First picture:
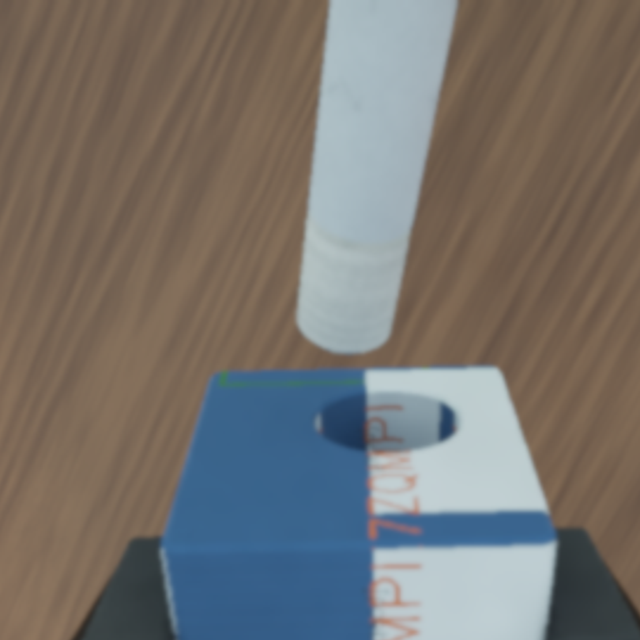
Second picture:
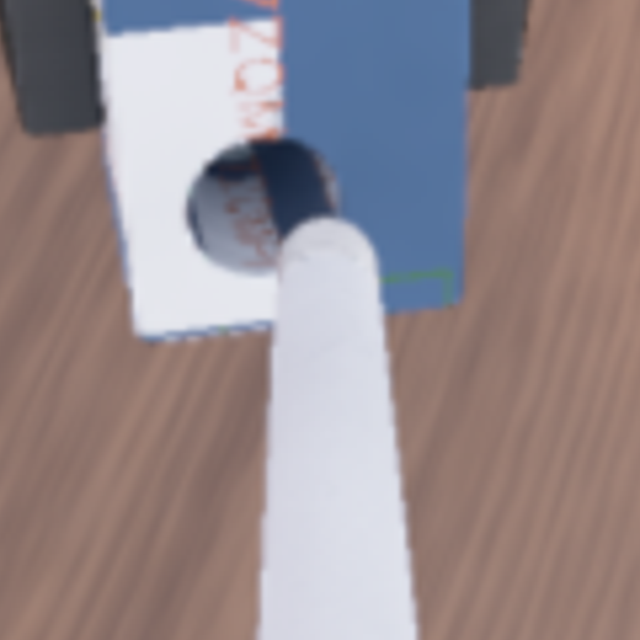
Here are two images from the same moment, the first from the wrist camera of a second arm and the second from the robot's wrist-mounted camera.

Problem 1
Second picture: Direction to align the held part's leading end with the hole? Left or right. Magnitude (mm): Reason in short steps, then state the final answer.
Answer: Leading end at (326, 266), hole at (263, 210)
Gap along the axis ≈ 10.1 mm
Pushed straight in, it lands at (310, 216)
Its miss has a component of 42.2 px right
Scale that way ≈ 9.33 px/mm
Offset = 42.2 / 9.33 = 4.5 mm
So: left, 4.5 mm
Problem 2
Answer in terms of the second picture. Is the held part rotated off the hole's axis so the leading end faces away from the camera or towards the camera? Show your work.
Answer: If it were straight, the held part would be seen about 33° from end-on
It's seen about 15° from end-on
Its back end leans 33 - 15 = 18° towards the camera, so its leading end points away from the camera
So: away
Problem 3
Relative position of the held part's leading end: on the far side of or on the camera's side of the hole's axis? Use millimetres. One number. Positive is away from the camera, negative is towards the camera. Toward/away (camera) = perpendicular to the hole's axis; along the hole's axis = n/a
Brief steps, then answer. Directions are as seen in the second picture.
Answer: The second picture: leading end at (326, 266), hole at (263, 210)
The first picture: leading end at (342, 329), hole at (388, 417)
Let g be the gap along the axis, d the offset away from the second picture's camera, and s the offset to the right in the second picture
s ≈ 4.5 mm
In the second picture it looks 7.3 mm out along the axis: 0.52 g + 0.85 d - 0.02 s = 7.3
In the first picture it looks 9.6 mm out along the axis: 0.9 g + 0.41 d - 0.11 s = 9.6
Solving: g = 10.1 mm, d = 2.5 mm
So: 2.5
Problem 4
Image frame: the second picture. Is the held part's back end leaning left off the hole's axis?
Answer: yes
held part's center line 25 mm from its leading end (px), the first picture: (378, 101)
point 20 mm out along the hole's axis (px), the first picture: (388, 239)
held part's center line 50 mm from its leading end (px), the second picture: (331, 425)
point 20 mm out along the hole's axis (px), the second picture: (294, 313)
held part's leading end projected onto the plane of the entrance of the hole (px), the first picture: (345, 413)
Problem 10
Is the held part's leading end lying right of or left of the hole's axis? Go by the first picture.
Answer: left
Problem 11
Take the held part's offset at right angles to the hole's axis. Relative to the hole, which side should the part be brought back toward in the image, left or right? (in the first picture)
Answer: Right
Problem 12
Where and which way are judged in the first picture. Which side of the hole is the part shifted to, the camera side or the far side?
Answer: The far side, 1.3 mm.
